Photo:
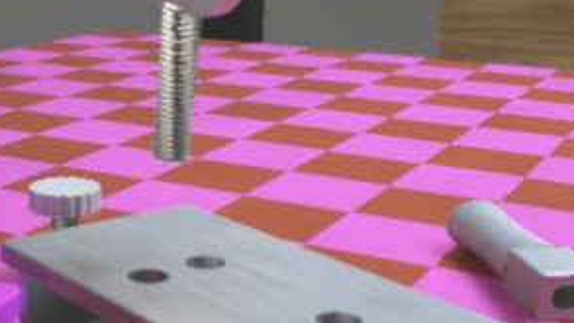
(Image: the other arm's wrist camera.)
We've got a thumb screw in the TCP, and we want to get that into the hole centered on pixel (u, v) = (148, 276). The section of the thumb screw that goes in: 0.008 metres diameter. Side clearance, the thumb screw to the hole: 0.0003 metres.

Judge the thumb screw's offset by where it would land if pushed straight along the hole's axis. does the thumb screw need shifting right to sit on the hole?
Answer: no
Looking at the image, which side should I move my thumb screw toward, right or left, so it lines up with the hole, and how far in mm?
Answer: Left, 4 mm
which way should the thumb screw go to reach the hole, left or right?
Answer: left
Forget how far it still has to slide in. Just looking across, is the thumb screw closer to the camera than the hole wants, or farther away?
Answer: farther away
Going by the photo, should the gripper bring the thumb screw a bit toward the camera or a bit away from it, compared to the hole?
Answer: A bit toward the camera, 11 mm.
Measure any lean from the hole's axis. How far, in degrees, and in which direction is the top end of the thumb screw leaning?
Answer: 3.4° to the right
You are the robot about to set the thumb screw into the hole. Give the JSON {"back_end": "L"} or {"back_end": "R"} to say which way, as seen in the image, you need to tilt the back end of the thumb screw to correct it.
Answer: {"back_end": "L"}
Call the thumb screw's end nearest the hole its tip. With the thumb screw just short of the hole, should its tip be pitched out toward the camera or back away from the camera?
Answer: Out toward the camera
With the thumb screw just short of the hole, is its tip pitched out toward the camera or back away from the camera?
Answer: Back away from the camera
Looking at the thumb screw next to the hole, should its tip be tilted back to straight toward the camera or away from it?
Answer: Its tip should be tilted back toward the camera.
